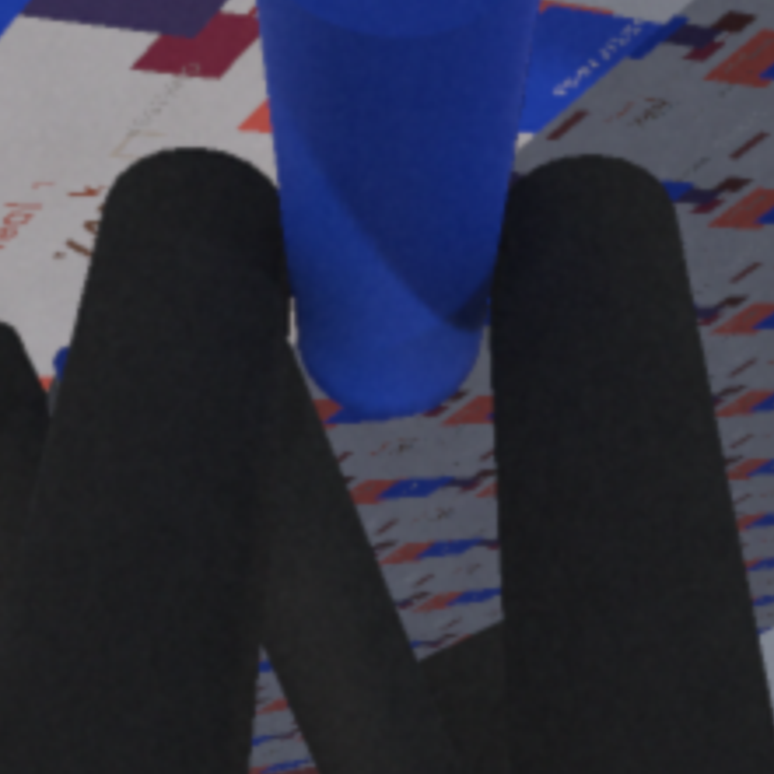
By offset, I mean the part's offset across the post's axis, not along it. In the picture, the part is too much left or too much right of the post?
Too much right

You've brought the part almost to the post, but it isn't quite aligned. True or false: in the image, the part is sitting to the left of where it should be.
False

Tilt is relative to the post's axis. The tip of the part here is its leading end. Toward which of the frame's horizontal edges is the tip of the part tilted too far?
Toward the bottom edge

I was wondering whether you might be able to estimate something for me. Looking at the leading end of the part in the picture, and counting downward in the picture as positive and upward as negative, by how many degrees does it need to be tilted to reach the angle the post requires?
-4°

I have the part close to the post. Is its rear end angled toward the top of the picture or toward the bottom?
Top
